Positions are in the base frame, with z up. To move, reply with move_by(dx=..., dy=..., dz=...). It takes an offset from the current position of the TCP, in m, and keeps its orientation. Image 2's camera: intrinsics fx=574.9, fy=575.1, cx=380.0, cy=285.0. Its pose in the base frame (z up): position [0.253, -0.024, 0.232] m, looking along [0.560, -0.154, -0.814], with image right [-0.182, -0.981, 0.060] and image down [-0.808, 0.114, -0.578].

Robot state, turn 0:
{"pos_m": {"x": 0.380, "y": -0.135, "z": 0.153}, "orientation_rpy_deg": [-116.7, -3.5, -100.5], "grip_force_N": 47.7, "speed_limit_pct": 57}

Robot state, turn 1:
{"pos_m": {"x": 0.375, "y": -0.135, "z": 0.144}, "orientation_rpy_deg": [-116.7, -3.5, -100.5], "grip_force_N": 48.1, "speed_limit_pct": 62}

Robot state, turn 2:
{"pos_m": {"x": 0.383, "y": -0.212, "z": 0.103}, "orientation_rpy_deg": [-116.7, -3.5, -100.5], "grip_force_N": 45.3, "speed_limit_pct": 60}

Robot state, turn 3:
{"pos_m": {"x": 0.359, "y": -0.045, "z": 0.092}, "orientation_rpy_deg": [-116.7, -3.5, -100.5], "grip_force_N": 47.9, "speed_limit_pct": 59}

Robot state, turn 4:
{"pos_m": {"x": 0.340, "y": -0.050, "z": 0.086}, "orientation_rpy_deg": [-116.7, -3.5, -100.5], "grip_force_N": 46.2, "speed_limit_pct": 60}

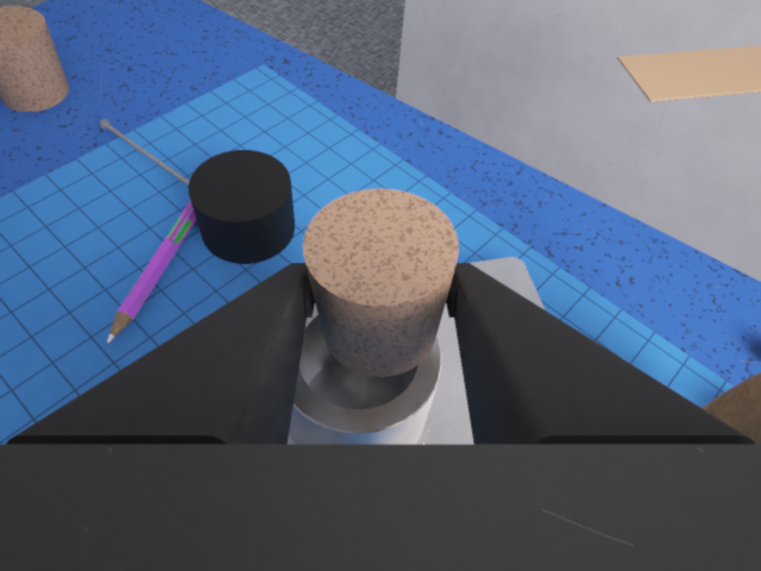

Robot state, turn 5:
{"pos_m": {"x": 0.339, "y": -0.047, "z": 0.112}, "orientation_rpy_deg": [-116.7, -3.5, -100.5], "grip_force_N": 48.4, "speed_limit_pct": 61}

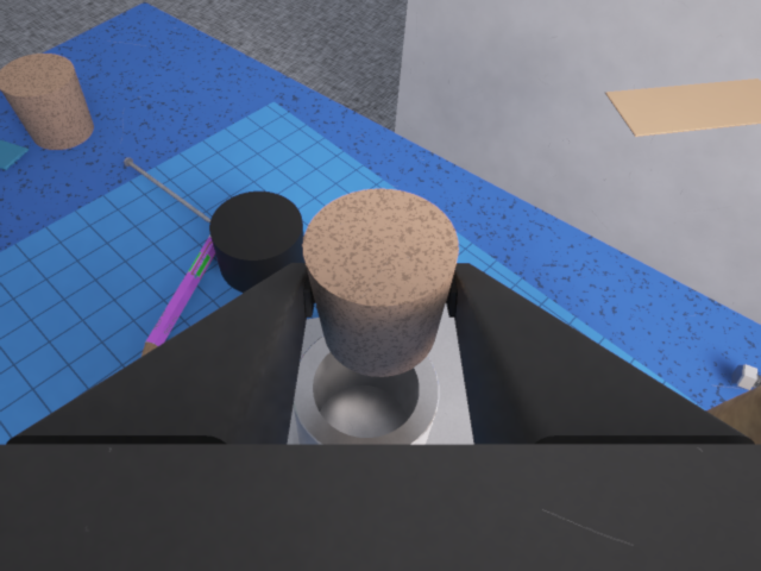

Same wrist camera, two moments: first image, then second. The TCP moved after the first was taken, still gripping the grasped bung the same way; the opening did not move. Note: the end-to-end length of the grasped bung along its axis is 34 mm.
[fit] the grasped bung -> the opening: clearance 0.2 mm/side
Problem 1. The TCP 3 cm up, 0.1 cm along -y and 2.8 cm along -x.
move_by(dx=-0.028, dy=-0.001, dz=0.030)
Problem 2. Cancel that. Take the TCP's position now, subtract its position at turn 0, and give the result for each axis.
{"x": -0.041, "y": 0.088, "z": -0.041}
